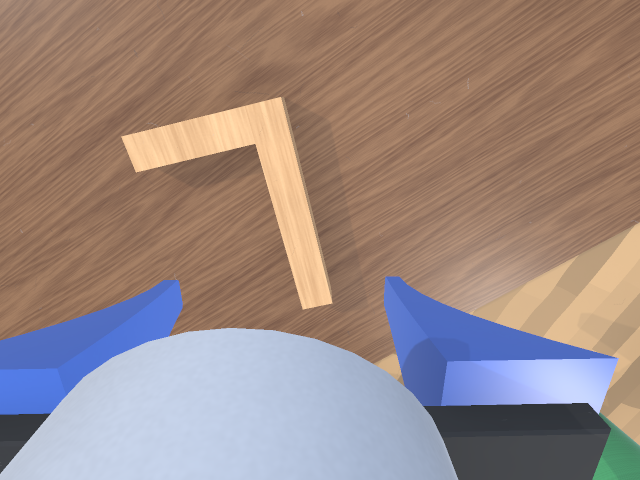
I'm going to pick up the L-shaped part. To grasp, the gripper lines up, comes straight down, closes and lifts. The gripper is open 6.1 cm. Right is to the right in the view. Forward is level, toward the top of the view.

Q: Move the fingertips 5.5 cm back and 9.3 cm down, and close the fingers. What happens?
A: It's held firmly, and lifts cleanly.
